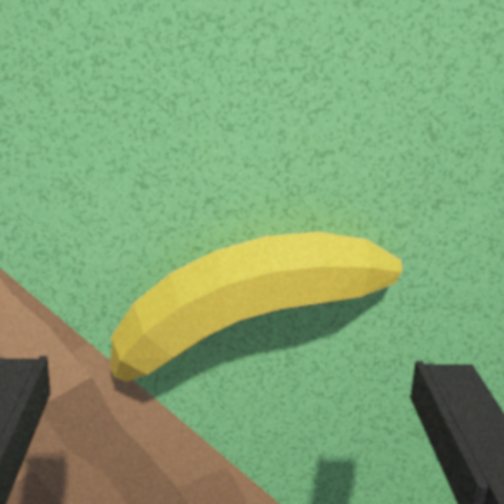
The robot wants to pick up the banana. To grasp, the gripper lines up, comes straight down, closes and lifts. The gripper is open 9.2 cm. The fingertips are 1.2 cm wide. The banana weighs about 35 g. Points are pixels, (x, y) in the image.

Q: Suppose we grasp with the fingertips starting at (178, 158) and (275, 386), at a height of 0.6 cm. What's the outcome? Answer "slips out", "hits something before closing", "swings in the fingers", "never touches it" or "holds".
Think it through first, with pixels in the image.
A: Way in: clear.
The fingers overlap it by 1.7 cm from their tips.
Width at the pads: 2.6 cm
Once gripped, the pads press on it head-on.
Weight: about 35 g
Center of mass: (237, 295), 0.5 cm horizontally from the middle of where it's gripped
The pads can hold that.
Answer: holds
